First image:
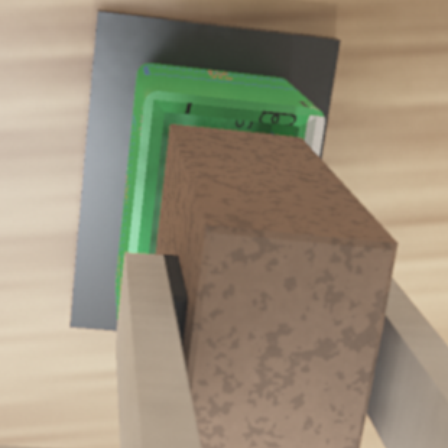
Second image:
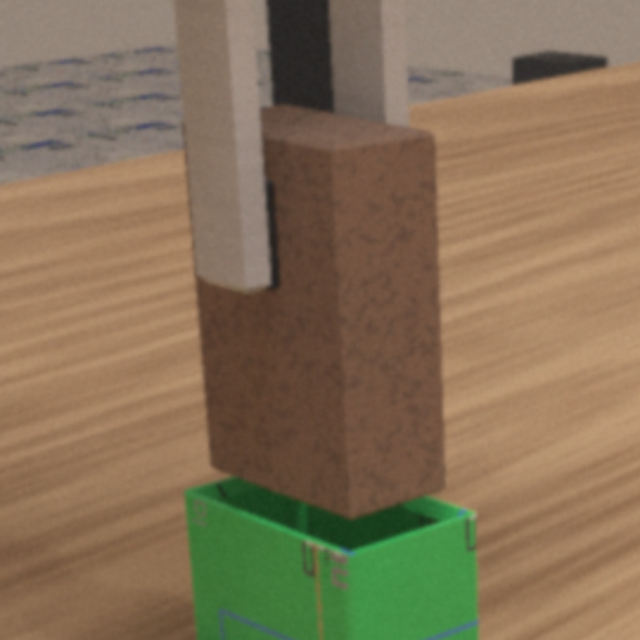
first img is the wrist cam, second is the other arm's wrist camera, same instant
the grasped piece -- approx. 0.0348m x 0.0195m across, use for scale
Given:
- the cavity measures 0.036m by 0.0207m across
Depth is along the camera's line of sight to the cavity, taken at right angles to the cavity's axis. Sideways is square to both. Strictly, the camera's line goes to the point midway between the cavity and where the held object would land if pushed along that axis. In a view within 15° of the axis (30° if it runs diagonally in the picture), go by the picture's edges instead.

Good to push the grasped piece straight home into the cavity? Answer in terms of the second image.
Yes. It's lined up and straight, so slide it straight in.
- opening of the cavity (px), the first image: [218, 236]
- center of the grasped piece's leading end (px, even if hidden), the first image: [221, 243]
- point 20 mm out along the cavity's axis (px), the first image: [234, 277]
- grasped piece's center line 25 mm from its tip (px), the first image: [242, 298]
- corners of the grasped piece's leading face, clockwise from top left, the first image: [173, 127], [296, 140], [265, 350], [149, 341]
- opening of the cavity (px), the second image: [328, 501]
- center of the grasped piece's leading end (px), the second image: [326, 480]
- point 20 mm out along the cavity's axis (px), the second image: [321, 380]
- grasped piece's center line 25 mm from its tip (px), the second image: [318, 325]
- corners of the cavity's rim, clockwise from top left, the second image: [207, 491], [307, 462], [451, 513], [351, 545]
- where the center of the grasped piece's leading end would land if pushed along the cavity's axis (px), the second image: [328, 502]
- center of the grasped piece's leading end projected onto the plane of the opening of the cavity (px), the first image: [218, 236]
